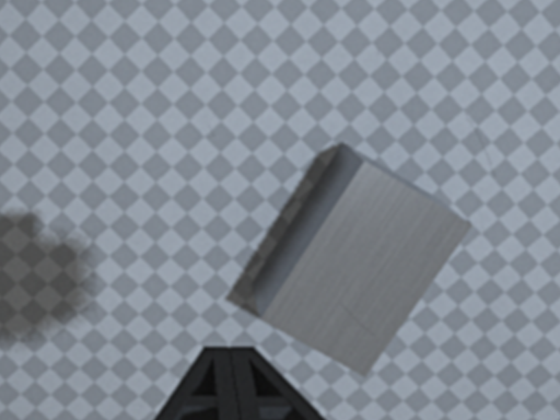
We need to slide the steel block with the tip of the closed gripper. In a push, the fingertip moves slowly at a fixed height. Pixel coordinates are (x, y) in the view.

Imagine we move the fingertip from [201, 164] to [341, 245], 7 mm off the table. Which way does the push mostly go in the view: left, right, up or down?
right

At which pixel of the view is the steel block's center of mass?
[353, 256]

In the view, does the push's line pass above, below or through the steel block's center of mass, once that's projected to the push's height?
Through it

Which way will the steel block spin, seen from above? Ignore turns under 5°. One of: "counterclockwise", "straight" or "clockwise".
straight
